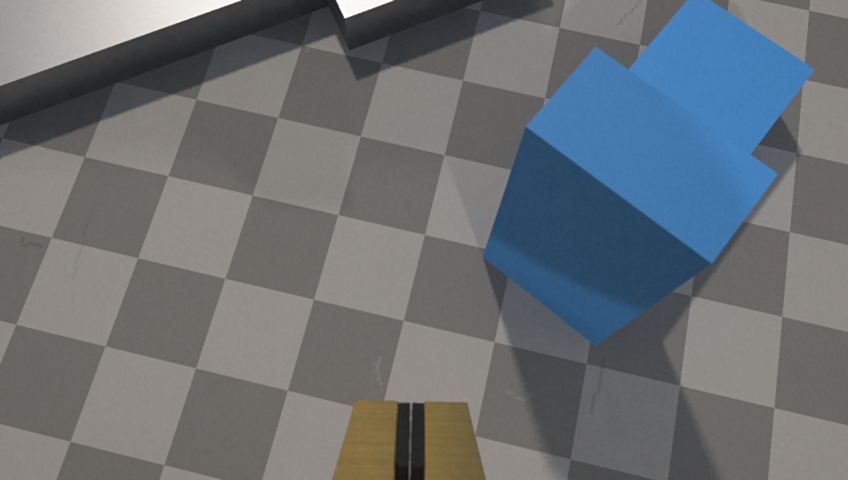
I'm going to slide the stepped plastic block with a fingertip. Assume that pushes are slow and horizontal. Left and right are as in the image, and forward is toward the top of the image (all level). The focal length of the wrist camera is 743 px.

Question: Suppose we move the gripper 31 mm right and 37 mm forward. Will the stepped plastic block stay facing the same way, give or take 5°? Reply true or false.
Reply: true
